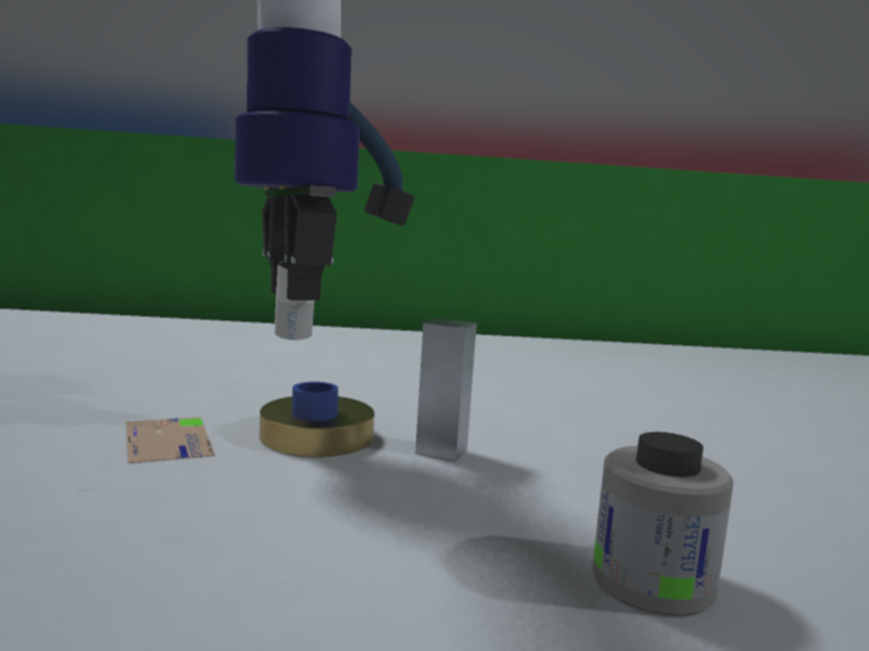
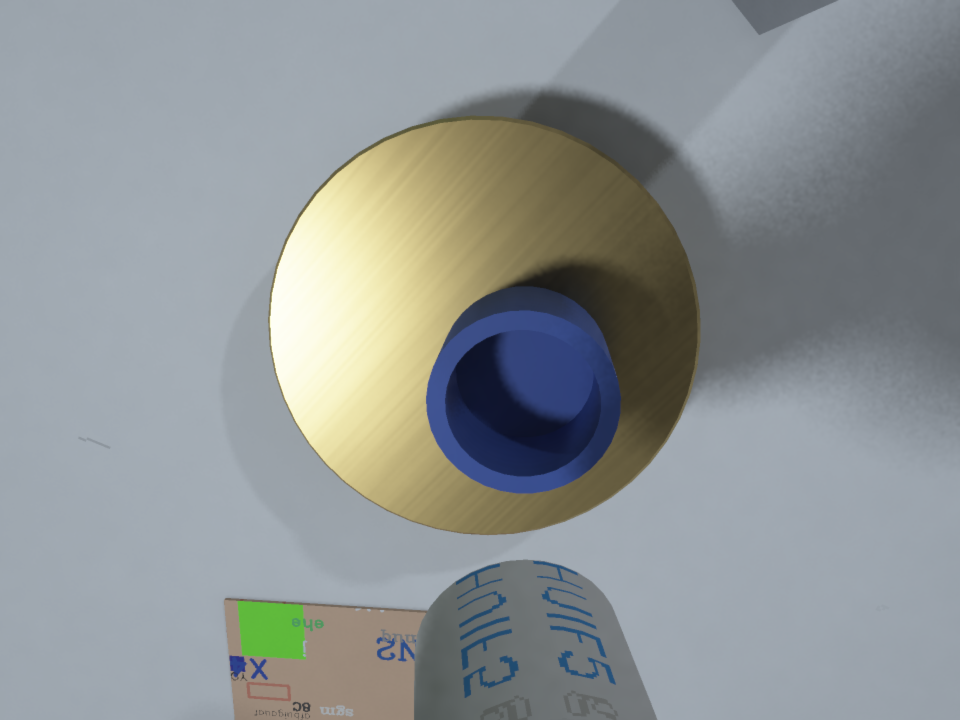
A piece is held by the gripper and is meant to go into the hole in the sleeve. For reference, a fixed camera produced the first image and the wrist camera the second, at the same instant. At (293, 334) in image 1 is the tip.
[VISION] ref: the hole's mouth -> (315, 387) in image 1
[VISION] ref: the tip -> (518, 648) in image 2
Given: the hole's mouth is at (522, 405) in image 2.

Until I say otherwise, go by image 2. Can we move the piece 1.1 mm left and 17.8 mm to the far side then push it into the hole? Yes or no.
No. That move goes the wrong way. Tilt the piece's back end 9 degrees left, pivoting on its tip. Shift the piece 1.1 mm left and 17.8 mm to the near side. Then slide it straight in.
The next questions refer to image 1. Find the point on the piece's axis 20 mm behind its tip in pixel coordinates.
(294, 307)
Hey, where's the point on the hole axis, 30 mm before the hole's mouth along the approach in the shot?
(317, 346)
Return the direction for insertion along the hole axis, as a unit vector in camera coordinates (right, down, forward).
[-0.06, 0.98, 0.17]
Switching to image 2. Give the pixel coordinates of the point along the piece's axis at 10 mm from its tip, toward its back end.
(529, 706)
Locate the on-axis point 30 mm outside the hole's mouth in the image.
(517, 484)
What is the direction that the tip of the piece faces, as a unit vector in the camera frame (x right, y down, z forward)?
[-0.08, -0.30, 0.95]
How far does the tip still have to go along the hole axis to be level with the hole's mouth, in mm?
40.0 mm
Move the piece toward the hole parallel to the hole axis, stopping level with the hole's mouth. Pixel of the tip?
(524, 500)
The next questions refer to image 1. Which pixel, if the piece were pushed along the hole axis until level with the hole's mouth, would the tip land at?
(291, 388)
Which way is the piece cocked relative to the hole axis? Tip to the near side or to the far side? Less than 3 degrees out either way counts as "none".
far side
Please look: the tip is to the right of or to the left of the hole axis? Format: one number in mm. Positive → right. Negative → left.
-17.0
